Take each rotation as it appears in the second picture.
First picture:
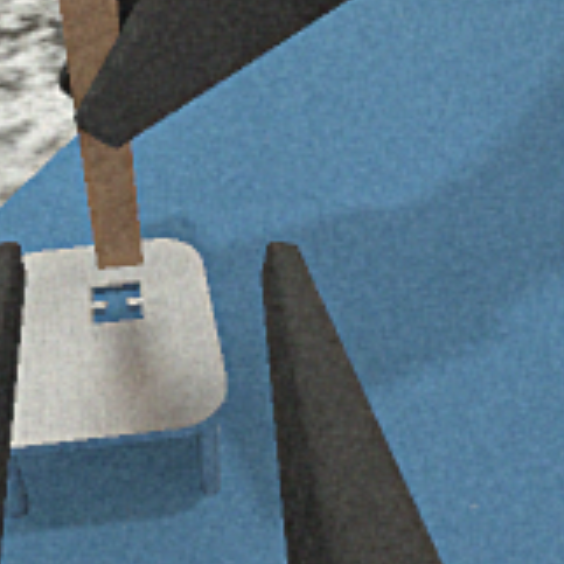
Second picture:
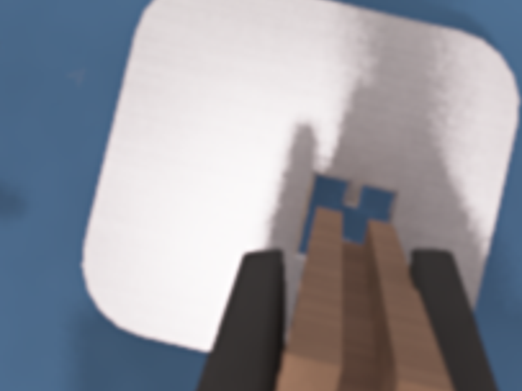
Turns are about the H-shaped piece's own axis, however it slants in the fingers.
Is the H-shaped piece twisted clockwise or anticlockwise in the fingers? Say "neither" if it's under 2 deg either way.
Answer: clockwise
